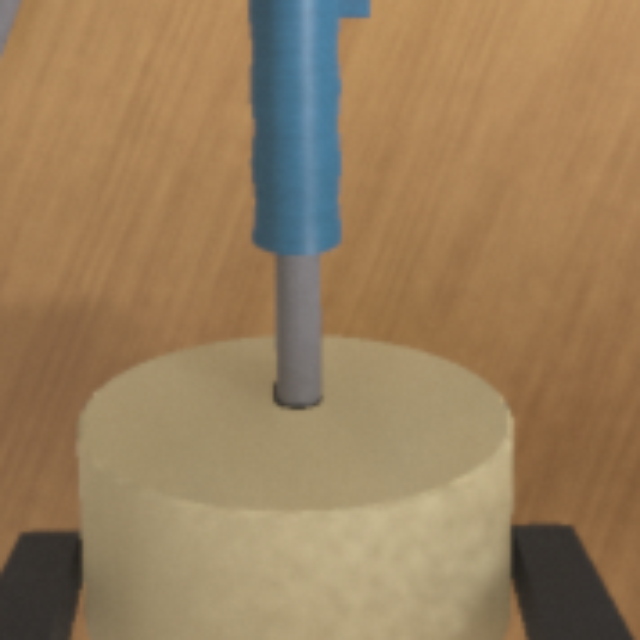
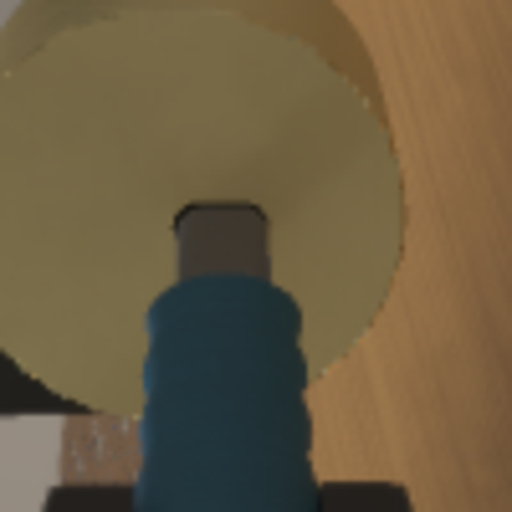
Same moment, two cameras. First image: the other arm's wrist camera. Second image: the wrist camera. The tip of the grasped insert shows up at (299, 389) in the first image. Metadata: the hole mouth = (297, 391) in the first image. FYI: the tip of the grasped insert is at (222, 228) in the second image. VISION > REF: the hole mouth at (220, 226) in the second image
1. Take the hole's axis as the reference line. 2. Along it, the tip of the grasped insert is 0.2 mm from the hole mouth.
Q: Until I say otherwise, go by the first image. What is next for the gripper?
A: It's lined up and straight, so push it straight in.
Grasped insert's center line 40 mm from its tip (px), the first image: (294, 34)
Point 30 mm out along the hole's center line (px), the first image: (293, 128)
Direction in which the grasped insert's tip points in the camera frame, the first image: [0.01, 0.99, 0.15]
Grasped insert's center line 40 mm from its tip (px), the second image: (226, 474)
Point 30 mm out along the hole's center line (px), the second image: (222, 397)
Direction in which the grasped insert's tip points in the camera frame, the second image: [0.01, -0.28, 0.96]
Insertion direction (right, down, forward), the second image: [0.01, -0.28, 0.96]
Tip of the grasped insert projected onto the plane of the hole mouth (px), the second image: (222, 228)
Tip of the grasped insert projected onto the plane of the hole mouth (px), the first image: (299, 391)

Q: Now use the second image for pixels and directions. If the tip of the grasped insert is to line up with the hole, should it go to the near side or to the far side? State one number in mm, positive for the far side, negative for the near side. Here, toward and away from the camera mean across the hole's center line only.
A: -0.2
